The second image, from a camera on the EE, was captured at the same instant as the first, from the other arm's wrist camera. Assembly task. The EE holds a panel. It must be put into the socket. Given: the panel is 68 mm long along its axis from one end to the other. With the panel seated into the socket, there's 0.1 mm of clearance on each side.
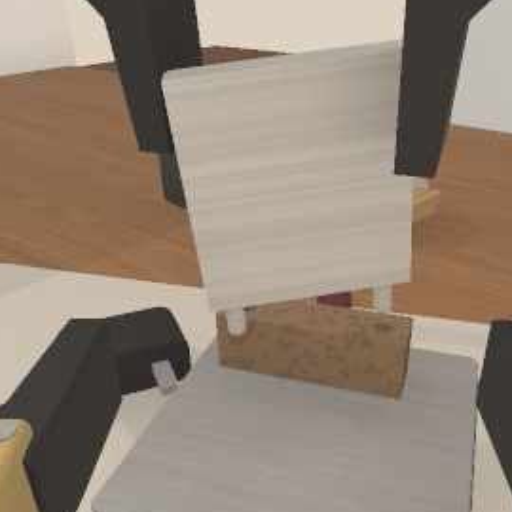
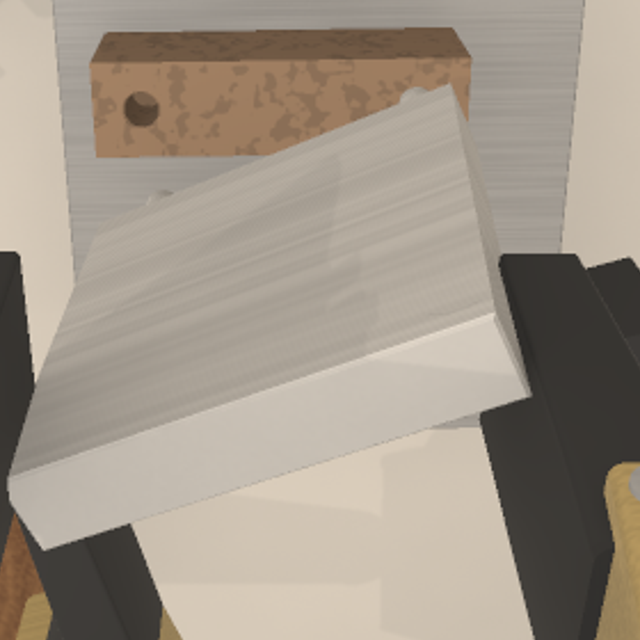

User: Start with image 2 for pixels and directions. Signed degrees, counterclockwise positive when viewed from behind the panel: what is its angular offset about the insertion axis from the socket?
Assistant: +24
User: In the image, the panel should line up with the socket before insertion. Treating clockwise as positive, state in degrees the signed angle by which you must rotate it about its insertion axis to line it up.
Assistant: +24°
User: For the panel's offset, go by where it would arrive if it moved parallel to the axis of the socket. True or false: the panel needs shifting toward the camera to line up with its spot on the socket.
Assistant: True
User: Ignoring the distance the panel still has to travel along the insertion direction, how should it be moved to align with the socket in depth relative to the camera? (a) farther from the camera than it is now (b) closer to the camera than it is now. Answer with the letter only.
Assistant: b
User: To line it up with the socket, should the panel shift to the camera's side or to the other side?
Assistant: the camera's side
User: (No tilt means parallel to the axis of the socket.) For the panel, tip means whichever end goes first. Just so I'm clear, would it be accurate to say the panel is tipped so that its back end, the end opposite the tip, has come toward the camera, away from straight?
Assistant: No
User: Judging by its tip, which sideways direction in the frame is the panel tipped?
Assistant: Right
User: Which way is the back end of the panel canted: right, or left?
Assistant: It's canted left.
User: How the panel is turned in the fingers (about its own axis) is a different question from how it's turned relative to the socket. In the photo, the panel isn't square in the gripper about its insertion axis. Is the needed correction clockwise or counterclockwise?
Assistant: Clockwise
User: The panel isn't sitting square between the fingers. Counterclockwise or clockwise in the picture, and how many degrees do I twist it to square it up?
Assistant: Clockwise, 25°
